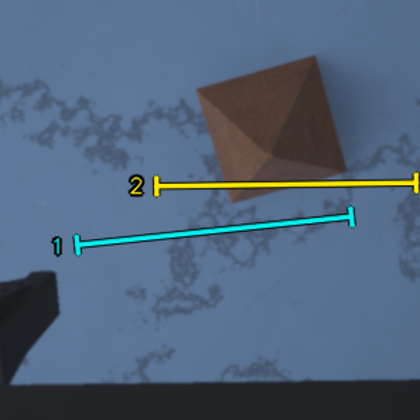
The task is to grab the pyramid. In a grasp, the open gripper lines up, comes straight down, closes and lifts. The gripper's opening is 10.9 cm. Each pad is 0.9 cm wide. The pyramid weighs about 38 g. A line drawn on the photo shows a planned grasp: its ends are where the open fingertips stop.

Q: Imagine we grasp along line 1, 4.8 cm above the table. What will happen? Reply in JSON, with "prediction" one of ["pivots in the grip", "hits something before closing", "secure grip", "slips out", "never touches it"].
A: {"prediction": "never touches it"}
